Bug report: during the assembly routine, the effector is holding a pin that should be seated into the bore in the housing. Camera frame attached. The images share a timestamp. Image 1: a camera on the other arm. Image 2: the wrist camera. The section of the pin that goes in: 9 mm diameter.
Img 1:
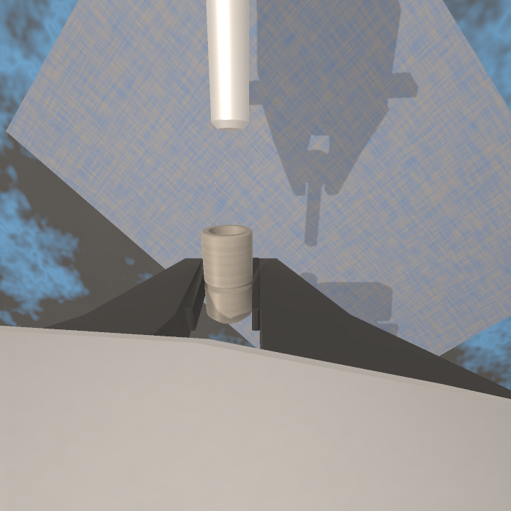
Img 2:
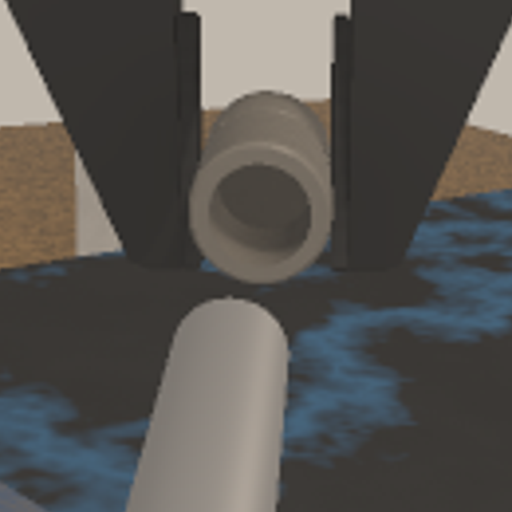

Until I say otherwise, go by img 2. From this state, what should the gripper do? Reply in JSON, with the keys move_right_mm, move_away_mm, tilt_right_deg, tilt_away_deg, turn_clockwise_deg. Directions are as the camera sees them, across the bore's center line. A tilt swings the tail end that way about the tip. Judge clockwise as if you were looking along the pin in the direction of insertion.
{"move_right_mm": 0.7, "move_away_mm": -3.9, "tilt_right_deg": 0, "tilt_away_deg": 0, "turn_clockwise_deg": 0}
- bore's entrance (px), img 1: (226, 230)
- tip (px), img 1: (230, 129)
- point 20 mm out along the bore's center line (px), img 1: (223, 146)
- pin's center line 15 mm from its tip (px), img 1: (228, 55)
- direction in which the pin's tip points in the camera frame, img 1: [-0.01, 0.95, 0.33]
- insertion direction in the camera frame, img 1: [0.00, 0.94, 0.33]
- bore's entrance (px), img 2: (260, 215)
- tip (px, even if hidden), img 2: (232, 346)
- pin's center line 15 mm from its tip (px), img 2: (217, 425)
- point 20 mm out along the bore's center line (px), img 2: (250, 285)
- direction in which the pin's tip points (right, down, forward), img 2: [-0.01, -0.48, 0.87]
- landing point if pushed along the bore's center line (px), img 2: (246, 255)
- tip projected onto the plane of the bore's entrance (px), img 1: (233, 226)
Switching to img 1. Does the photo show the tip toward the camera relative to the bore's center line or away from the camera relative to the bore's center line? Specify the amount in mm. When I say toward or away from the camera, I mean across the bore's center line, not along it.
3.6 mm away
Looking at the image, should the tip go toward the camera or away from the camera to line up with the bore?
toward
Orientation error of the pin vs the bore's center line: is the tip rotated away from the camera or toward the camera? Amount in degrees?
0.2° toward
